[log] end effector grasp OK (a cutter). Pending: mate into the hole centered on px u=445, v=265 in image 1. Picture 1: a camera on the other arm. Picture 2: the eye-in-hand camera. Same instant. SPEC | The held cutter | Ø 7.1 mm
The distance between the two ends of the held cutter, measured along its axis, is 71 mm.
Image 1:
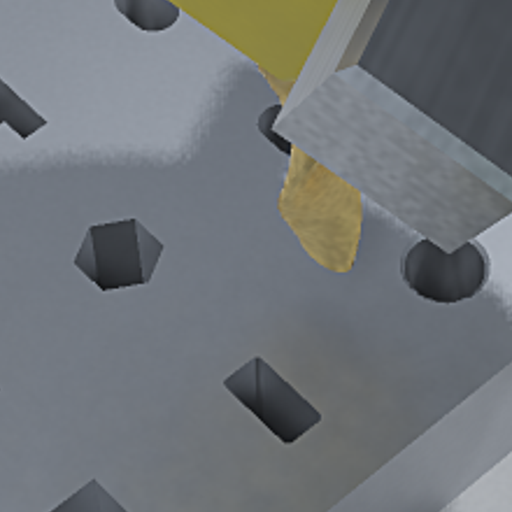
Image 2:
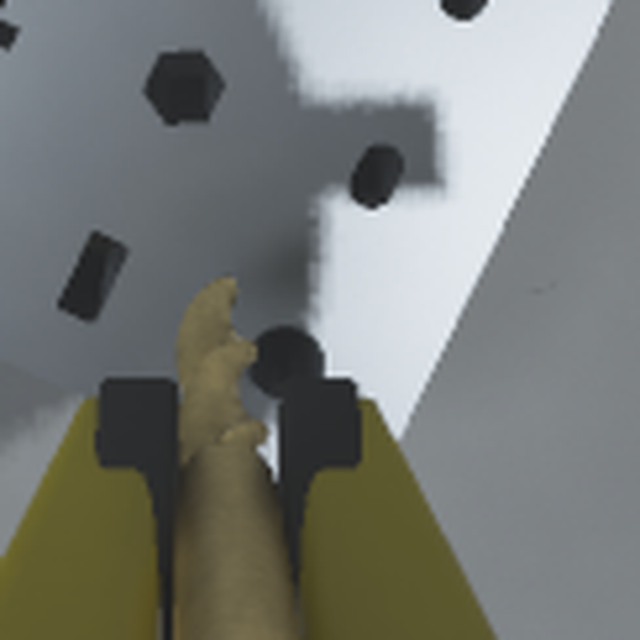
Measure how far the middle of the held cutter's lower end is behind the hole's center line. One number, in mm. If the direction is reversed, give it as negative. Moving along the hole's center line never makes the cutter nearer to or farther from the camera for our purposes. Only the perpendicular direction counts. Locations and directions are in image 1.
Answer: -3.9
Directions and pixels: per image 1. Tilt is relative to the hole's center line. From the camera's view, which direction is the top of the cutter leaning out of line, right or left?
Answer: Left
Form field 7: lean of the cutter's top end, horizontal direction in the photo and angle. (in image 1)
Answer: Left, 5°
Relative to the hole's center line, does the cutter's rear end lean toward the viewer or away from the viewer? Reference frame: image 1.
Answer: away
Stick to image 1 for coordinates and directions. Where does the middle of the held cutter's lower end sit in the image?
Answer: [324, 246]
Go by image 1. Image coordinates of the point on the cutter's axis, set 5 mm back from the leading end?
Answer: [319, 208]
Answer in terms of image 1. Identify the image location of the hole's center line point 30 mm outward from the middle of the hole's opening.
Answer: [468, 40]
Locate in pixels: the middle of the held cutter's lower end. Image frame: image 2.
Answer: [213, 309]
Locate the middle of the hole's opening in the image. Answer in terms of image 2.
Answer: [285, 365]
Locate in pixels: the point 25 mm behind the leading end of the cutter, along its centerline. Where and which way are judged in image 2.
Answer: [220, 411]
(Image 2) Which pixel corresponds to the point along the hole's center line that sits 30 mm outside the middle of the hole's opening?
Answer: [304, 535]
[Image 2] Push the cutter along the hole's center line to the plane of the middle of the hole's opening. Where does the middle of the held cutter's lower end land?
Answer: [213, 277]
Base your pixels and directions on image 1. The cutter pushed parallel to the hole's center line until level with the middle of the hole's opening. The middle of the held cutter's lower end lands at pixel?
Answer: [324, 295]
